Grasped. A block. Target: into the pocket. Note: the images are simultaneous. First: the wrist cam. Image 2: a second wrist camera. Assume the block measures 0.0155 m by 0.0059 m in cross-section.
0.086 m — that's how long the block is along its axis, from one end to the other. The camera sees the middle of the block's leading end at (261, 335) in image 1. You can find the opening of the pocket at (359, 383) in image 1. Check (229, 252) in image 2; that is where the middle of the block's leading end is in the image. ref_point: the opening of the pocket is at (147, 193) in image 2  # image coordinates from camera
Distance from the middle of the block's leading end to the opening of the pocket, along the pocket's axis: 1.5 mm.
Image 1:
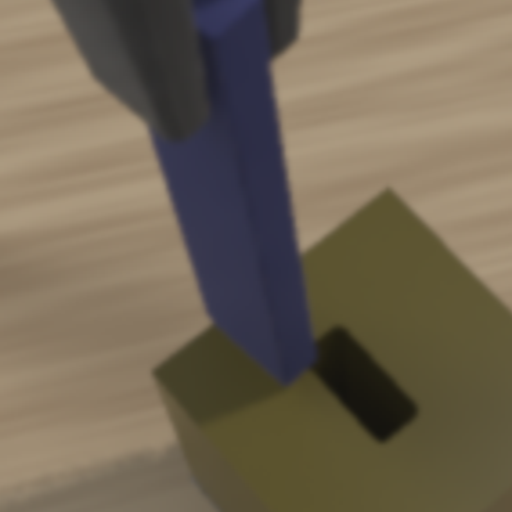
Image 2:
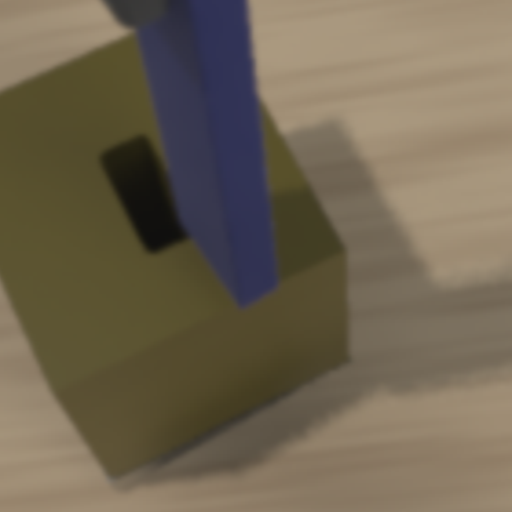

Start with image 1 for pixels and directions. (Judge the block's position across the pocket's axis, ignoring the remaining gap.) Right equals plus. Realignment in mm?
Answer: 12.2 mm
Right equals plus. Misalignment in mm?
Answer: -12.2 mm
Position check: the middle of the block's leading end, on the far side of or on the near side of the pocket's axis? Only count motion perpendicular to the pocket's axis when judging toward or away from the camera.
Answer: far side
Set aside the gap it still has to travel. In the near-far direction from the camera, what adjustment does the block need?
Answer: Move it nearer the camera.
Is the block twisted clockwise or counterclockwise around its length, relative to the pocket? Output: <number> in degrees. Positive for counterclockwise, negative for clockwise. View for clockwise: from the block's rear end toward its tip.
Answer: 6
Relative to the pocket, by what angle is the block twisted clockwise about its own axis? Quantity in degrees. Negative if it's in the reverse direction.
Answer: -6
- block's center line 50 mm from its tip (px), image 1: (220, 165)
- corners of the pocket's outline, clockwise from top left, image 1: (296, 355), (339, 321), (423, 411), (380, 447)
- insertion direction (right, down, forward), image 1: [0.00, 0.40, 0.91]
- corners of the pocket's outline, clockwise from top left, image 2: (95, 154), (146, 131), (200, 233), (148, 258)
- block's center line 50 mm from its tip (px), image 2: (197, 73)
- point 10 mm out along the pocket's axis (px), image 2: (137, 163)
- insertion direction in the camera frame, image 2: [0.00, 0.40, 0.92]
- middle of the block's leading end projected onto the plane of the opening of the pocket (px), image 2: (229, 256)
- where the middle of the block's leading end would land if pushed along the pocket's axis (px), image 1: (262, 340)
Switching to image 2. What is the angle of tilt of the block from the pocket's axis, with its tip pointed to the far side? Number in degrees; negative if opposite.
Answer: -1
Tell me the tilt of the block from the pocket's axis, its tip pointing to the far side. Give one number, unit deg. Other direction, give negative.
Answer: -1
